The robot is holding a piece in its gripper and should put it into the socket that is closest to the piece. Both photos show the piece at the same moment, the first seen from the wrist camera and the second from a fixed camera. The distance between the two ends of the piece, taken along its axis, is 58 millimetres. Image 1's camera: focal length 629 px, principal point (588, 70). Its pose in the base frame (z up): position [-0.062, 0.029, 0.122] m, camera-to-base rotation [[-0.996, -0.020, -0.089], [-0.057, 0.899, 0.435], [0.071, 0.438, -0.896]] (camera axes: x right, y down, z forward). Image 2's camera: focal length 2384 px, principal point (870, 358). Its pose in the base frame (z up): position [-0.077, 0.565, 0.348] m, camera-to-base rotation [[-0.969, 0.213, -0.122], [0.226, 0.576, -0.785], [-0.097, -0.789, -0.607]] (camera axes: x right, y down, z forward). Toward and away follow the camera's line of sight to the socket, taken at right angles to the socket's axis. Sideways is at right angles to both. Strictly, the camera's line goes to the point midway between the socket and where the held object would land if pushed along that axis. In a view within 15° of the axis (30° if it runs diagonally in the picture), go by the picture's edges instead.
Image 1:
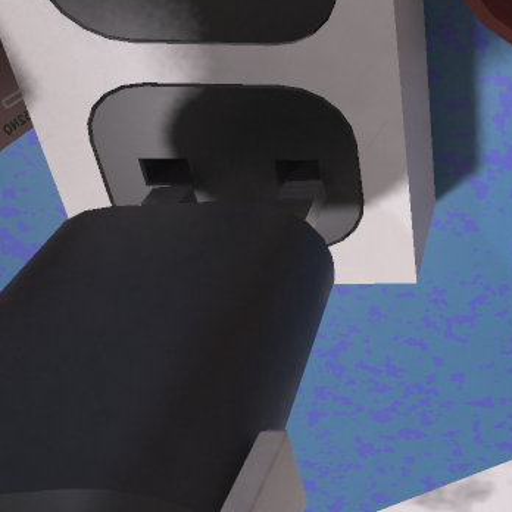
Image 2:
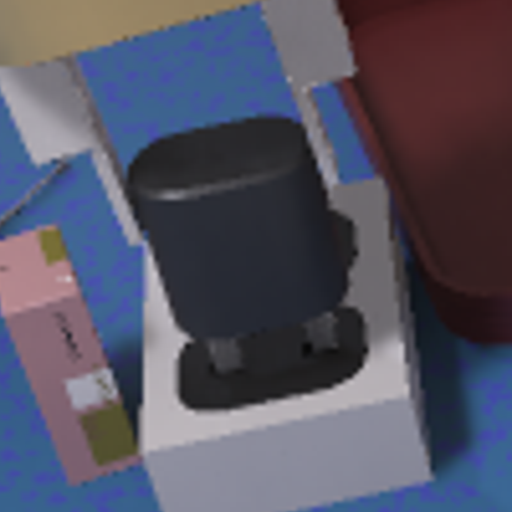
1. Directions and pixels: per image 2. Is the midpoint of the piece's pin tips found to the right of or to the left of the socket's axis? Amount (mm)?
1.5 mm right
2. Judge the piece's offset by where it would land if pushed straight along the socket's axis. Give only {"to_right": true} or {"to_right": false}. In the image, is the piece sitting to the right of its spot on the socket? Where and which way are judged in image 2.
{"to_right": true}
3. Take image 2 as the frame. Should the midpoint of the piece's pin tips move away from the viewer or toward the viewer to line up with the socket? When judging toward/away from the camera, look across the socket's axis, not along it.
Away
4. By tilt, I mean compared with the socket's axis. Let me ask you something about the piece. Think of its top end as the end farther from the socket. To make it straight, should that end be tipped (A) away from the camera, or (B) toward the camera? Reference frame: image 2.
A
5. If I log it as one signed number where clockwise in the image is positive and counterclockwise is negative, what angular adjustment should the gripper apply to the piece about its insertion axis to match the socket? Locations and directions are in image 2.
2.7°
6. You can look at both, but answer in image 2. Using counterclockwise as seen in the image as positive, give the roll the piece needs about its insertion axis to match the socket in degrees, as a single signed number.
-2.7
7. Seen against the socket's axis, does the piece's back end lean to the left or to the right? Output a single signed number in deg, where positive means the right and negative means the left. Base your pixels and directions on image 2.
0.8
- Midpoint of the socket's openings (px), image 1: (232, 172)
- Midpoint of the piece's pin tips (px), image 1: (243, 190)
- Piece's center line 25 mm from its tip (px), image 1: (175, 305)
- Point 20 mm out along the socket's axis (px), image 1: (173, 251)
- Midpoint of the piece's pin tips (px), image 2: (279, 356)
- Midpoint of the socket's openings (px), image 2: (272, 356)
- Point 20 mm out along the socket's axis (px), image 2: (250, 287)
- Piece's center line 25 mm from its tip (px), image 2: (254, 271)
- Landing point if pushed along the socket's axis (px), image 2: (280, 361)
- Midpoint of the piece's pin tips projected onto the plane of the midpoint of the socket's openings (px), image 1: (246, 185)
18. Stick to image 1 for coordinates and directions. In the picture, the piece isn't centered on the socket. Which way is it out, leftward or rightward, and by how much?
Rightward, 3.2 mm
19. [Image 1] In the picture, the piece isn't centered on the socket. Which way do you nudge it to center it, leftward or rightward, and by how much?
Leftward, 3.2 mm
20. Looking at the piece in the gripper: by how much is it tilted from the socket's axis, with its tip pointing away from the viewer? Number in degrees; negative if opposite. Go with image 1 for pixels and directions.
-2.0
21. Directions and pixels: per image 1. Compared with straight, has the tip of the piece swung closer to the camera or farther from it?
closer
